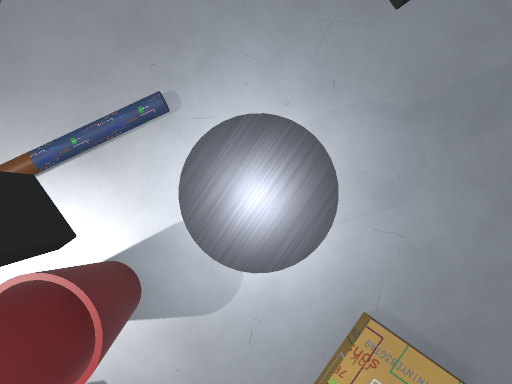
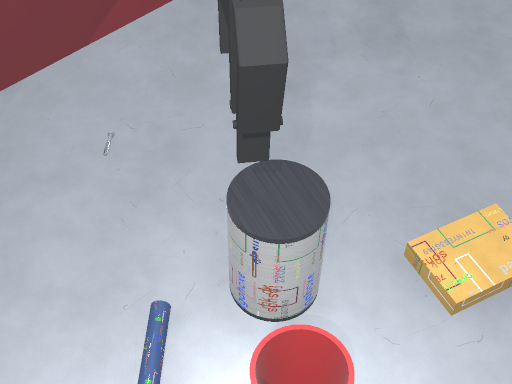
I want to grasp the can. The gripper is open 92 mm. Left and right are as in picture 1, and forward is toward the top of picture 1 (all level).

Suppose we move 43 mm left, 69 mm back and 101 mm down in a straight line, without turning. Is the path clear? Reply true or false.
false
